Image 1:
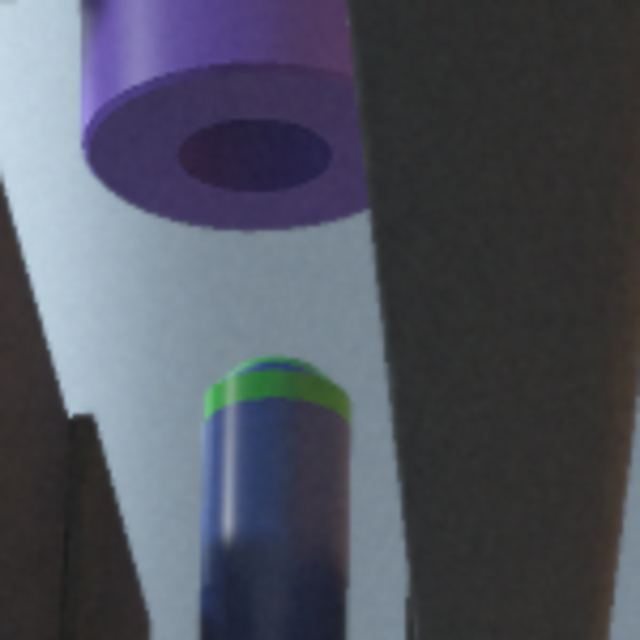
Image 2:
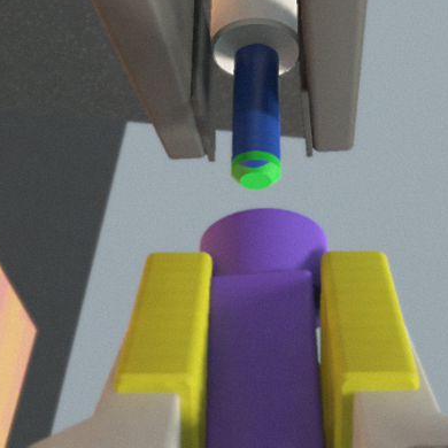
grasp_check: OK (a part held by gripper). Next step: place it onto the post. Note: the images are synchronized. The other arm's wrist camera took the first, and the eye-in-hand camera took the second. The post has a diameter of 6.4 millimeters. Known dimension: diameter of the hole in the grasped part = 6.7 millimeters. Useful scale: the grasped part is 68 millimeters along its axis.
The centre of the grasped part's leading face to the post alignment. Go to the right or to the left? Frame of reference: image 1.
Right
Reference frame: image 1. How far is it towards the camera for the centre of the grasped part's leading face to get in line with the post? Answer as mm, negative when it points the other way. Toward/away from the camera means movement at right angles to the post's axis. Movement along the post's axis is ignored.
-1.4
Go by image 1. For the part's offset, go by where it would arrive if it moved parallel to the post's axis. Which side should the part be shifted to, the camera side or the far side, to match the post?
The far side, 1.4 mm.
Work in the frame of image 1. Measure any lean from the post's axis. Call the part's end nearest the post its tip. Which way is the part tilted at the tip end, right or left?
Right
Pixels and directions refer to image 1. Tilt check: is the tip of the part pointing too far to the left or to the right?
right
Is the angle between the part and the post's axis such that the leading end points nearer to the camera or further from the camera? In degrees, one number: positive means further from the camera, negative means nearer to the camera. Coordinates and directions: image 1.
+4
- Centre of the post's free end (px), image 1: [278, 378]
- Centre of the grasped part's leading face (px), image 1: [254, 156]
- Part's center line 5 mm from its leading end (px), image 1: [253, 46]
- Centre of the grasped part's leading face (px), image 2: [263, 243]
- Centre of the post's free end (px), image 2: [255, 181]
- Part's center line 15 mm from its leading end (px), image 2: [267, 365]
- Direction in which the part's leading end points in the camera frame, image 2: [-0.04, -0.70, 0.71]
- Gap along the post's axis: 9.5 mm
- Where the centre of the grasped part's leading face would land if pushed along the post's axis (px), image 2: [263, 174]
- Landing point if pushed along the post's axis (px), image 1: [250, 362]
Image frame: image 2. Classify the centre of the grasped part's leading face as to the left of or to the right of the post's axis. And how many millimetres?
0.9 mm right
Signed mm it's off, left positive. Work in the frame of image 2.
-0.9 mm
